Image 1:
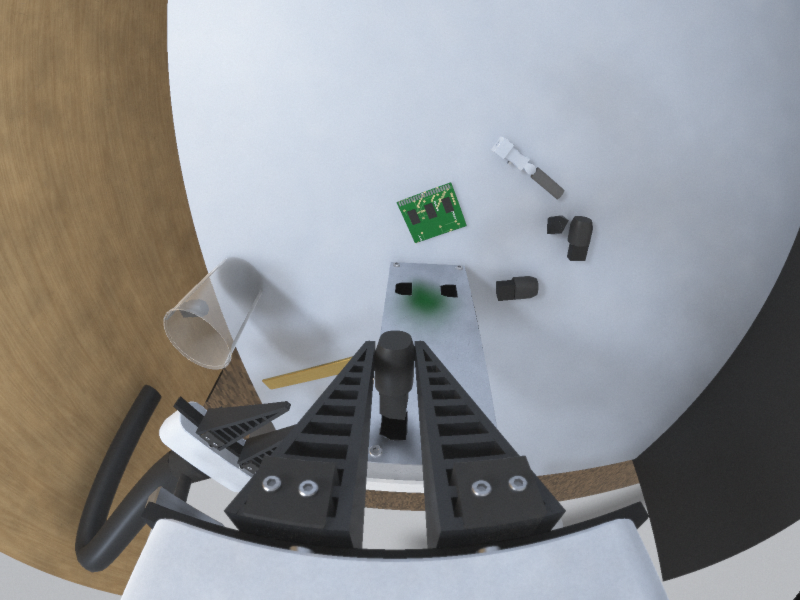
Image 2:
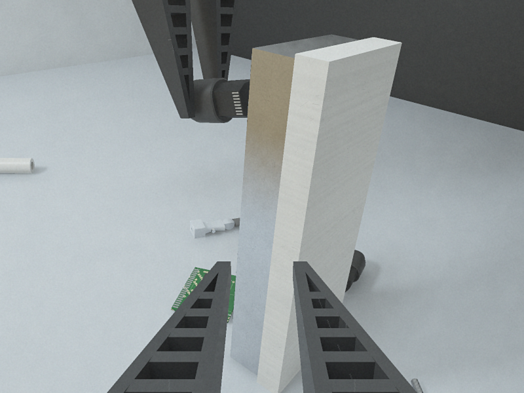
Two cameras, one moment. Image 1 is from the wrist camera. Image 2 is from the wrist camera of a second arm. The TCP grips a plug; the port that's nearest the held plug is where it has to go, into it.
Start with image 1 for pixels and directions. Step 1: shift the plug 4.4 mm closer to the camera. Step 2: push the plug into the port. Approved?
Not yet. Swing the plug's back end 15.4° closer to the camera, pivoting on its leading end. Roll it 4.5° counterclockwise, as seen from its back end. Then make that move, and slide it straight in.
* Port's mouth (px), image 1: (393, 424)
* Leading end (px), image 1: (394, 407)
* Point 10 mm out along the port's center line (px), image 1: (394, 414)
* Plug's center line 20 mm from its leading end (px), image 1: (394, 373)
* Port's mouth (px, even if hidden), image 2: (266, 94)
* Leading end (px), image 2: (249, 99)
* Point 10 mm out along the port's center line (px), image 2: (248, 89)
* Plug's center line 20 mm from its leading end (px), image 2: (216, 100)
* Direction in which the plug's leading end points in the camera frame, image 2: [0.80, 0.10, -0.59]
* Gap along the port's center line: 8.7 mm
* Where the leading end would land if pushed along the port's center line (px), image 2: (264, 104)
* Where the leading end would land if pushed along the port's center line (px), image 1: (393, 417)
